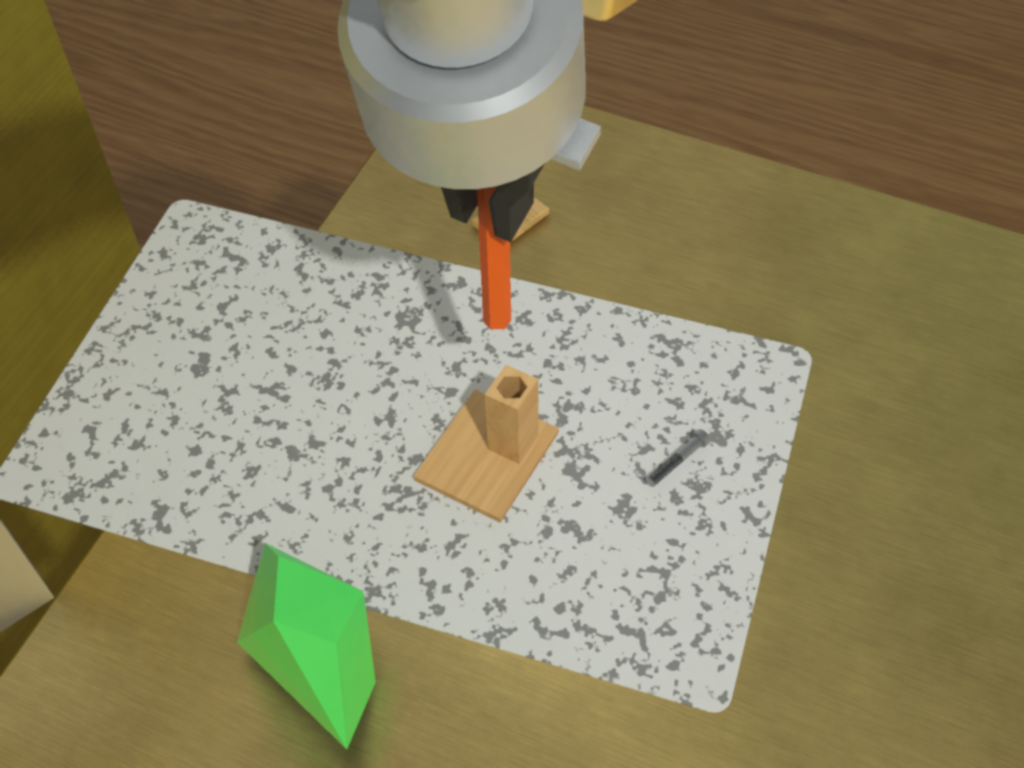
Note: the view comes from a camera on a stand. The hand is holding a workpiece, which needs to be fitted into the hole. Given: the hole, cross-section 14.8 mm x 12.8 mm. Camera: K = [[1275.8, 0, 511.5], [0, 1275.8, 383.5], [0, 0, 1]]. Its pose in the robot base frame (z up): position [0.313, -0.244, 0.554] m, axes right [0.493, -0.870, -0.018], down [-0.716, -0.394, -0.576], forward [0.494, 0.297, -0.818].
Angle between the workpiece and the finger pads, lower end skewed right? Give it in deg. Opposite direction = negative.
+8
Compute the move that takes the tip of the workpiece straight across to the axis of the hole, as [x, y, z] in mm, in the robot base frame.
[-6.5, -10.6, 0.0]
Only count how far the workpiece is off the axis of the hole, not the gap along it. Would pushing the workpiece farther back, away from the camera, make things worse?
Yes
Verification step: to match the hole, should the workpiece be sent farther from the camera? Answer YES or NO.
NO
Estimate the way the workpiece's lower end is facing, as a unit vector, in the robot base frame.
[-0.16, -0.09, -0.98]
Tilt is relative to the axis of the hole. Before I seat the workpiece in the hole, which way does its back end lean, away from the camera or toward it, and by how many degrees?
Away from the camera, by 11 degrees.
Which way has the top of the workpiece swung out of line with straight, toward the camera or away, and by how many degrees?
Away from the camera, 11°
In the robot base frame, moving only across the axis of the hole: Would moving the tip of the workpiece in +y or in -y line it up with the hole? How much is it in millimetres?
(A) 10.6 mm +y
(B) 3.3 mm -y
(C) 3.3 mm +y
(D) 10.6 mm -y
D
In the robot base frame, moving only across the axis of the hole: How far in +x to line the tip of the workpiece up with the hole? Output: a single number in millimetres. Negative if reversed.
-6.5
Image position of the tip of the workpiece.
(497, 321)
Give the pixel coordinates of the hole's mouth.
(511, 386)
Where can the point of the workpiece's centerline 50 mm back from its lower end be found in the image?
(494, 234)
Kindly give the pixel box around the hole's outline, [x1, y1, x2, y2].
[497, 375, 526, 397]
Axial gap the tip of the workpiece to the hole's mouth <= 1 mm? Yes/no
no
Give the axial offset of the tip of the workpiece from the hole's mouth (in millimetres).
36.7 mm
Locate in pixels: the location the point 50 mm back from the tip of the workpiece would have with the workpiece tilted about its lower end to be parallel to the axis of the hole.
(494, 249)
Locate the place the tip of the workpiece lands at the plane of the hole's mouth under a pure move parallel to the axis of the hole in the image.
(499, 368)
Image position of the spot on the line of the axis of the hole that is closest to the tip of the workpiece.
(510, 340)
